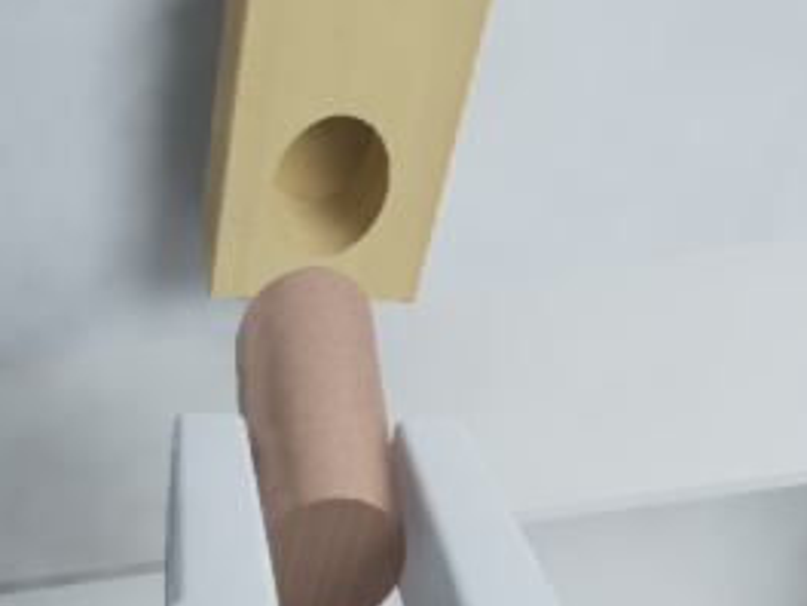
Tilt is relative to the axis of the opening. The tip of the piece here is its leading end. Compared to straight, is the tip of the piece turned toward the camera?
Yes
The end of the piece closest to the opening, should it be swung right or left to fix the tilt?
It should be swung left.
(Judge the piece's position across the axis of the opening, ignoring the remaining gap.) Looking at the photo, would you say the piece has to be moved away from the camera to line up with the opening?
Yes
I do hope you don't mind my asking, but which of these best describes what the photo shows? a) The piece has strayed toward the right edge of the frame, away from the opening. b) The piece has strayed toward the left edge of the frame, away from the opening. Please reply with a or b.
b
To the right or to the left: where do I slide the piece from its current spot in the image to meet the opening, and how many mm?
To the right, 6.1 mm
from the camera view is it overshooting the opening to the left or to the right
to the left
